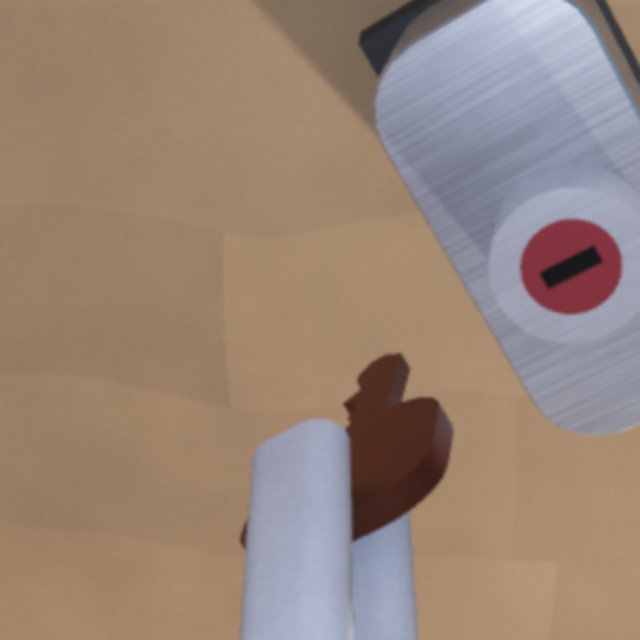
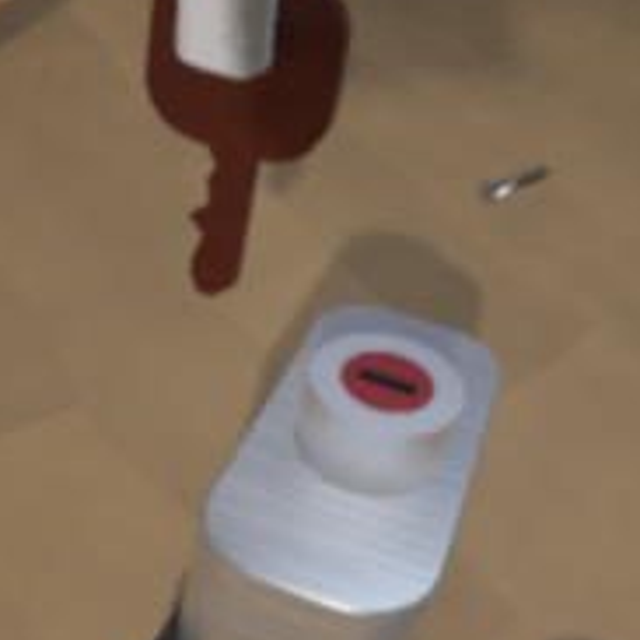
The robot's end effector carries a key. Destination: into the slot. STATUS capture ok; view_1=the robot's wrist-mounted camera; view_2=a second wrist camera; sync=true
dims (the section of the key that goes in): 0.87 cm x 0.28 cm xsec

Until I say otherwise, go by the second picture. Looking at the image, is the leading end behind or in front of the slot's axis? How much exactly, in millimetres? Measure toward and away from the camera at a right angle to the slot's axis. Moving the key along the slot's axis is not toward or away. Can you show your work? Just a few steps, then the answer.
The second picture: leading end at [207, 289], slot at [387, 381]
The first picture: leading end at [383, 365], slot at [570, 267]
Let g be the gap along the axis, d the offset away from the second picture's camera, and s the offset to the right in the second picture
s ≈ -29.8 mm
In the second picture it looks 5.9 mm out along the axis: 0.79 g + 0.6 d + 0.08 s = 5.9
In the first picture it looks 13.7 mm out along the axis: 0.33 g - 0.74 d - 0.59 s = 13.7
Solving: g = 4.9 mm, d = 7.4 mm
Answer: 7.4 mm behind

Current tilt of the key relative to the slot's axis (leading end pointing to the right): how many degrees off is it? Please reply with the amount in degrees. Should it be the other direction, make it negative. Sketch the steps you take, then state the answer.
Leading end at [207, 289]
30 mm back along its center line: [235, 112]
If it were straight, that would be at [233, 113]
The difference has a component of 1.5 px to the right
At about 7.07 px/mm, that's 1.5 / 7.07 = 0.2 mm
Its tail end leans asin(0.2 / 30) = 0° that way
Answer: 0
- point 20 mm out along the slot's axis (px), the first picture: [571, 317]
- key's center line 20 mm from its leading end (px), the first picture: [366, 420]
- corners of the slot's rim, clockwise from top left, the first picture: [538, 272], [594, 244], [603, 261], [548, 289]
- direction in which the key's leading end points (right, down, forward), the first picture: [0.17, -0.44, 0.88]
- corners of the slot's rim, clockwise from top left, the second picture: [362, 366], [418, 384], [413, 396], [357, 377]
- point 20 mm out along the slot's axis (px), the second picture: [419, 270]
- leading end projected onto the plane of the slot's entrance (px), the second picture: [203, 314]
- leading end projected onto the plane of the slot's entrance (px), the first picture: [386, 353]

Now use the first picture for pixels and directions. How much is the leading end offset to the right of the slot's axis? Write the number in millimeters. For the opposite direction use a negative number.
-25.1

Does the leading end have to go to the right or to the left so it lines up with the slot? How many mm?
25.1 mm right
